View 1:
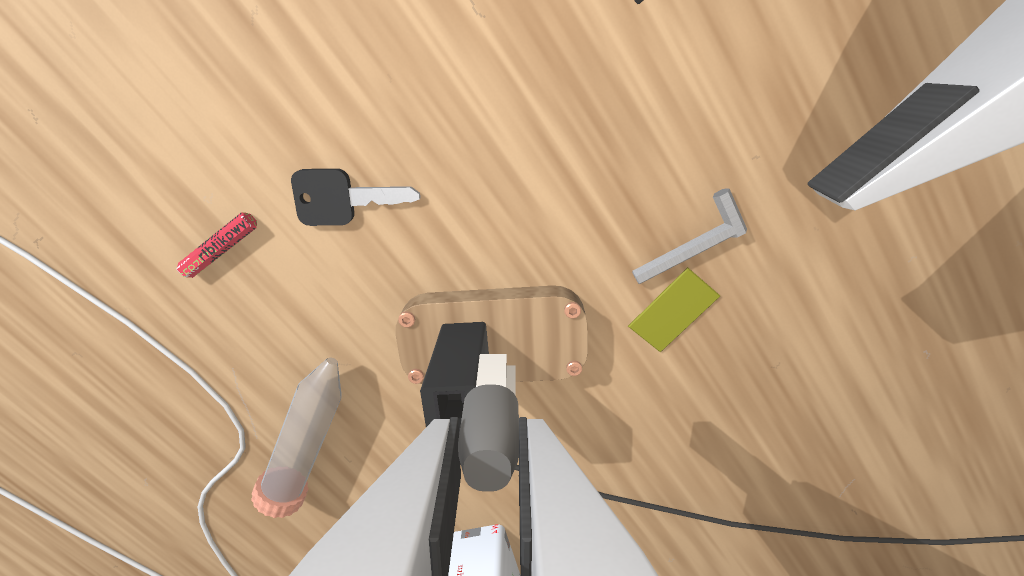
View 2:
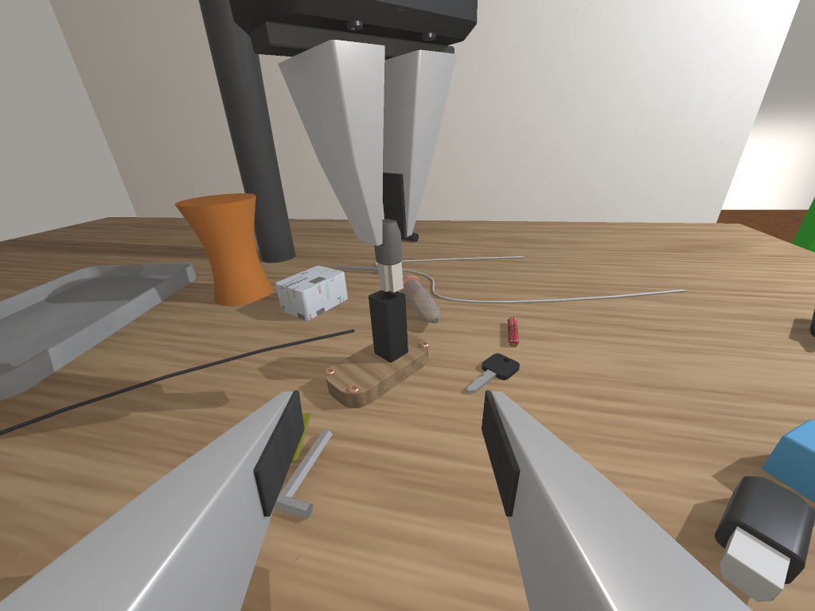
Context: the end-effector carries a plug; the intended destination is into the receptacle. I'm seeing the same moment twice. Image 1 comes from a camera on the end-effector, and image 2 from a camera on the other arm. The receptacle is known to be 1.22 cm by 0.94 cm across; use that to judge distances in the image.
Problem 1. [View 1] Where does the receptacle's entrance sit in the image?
x=451, y=411

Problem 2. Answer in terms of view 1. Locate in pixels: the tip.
x=493, y=373

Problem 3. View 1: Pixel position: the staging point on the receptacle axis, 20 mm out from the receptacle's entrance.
x=441, y=456

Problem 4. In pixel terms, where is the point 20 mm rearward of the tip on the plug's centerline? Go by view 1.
x=490, y=422

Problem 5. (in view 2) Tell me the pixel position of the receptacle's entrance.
x=386, y=295

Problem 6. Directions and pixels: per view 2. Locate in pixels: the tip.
x=391, y=287

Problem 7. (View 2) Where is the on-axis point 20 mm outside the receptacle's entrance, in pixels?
x=384, y=265

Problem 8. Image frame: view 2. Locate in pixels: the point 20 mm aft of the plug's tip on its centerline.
x=388, y=251

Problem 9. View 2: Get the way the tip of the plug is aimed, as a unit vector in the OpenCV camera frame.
[0.06, 0.88, 0.46]

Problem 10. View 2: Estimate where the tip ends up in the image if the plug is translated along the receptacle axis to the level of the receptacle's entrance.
x=393, y=315

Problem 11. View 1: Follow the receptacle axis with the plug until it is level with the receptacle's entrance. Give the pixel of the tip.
x=496, y=341

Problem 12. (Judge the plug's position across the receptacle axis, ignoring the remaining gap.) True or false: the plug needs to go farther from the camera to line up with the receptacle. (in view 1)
True

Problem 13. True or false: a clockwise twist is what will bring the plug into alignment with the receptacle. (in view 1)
False

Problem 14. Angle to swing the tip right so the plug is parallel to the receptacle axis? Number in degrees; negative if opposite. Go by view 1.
1.1
